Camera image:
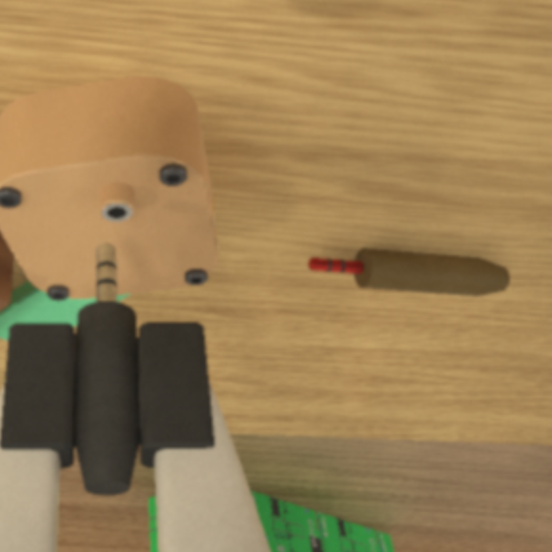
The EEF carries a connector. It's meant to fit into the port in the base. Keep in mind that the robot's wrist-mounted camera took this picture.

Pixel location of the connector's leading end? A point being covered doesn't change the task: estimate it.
[106, 247]

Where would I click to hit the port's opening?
[116, 212]

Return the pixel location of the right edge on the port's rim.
[127, 212]

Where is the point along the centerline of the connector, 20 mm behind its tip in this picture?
[106, 349]

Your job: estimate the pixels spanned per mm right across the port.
5.5

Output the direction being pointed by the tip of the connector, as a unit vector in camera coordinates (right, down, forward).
[0.00, -0.77, 0.63]

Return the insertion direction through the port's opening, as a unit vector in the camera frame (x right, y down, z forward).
[-0.01, -0.80, 0.60]

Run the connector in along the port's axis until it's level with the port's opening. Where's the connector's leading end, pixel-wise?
[106, 212]

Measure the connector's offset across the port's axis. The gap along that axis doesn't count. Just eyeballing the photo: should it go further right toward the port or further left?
It should go further right.

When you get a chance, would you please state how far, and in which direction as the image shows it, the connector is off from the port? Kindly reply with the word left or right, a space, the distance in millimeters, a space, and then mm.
left 1.9 mm
